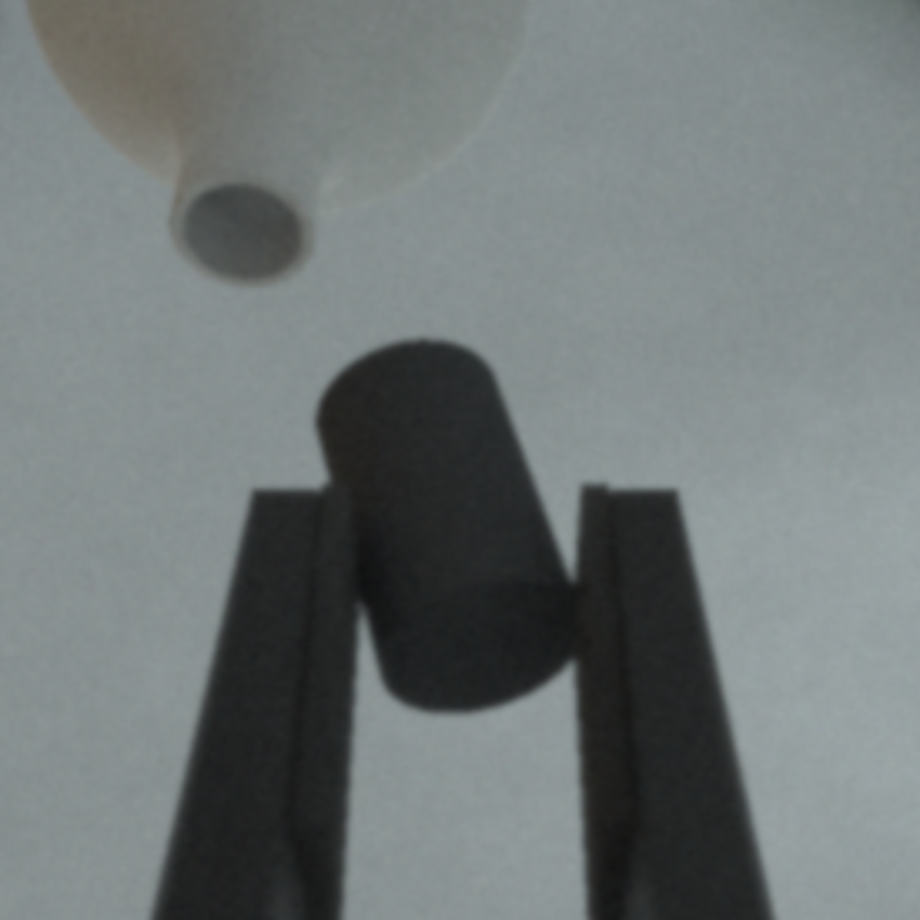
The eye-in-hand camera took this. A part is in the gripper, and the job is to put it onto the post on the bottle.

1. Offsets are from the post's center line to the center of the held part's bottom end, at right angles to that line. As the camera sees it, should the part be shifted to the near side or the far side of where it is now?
the near side
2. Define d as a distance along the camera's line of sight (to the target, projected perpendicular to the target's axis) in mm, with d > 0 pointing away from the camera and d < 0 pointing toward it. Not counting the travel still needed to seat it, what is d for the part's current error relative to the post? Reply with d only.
8.3
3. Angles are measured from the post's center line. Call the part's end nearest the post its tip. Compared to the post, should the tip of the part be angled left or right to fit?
Right.
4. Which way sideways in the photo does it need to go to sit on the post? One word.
left
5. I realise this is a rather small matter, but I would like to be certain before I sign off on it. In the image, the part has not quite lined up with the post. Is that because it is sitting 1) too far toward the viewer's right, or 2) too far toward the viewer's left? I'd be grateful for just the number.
1
